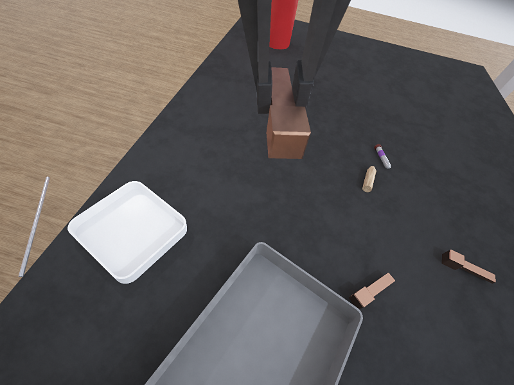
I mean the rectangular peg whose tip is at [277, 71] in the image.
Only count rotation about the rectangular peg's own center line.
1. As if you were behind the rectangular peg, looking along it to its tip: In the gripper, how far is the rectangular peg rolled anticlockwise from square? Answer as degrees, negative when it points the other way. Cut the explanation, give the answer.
-5
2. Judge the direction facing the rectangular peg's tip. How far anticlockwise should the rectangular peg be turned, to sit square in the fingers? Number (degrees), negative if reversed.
-5
